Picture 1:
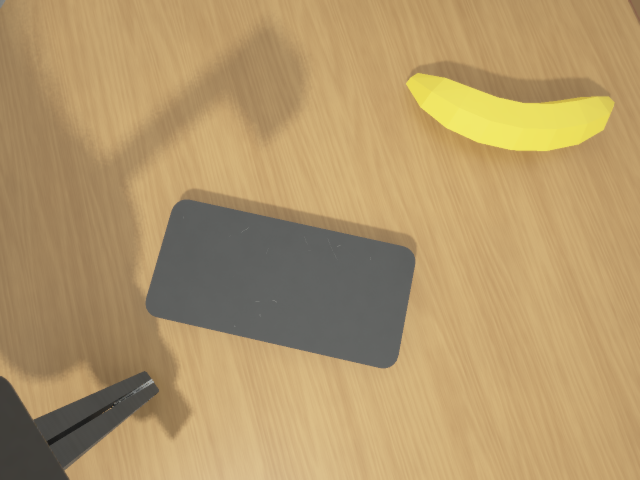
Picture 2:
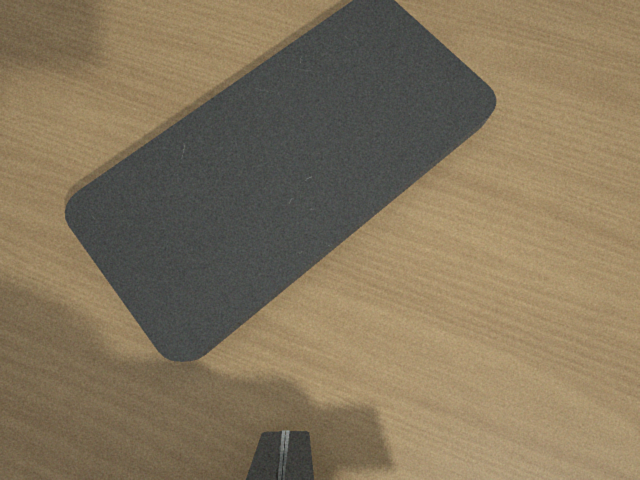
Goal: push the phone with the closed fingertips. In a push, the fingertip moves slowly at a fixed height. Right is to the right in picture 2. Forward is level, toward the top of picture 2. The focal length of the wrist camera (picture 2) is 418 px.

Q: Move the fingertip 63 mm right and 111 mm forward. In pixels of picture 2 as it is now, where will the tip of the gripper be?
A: (469, 97)

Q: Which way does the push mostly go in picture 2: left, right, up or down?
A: up

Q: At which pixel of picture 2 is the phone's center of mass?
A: (290, 158)

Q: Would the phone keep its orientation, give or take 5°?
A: No.

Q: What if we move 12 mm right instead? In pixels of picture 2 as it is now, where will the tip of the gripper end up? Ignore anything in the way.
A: (329, 435)

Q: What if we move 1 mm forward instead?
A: (286, 430)
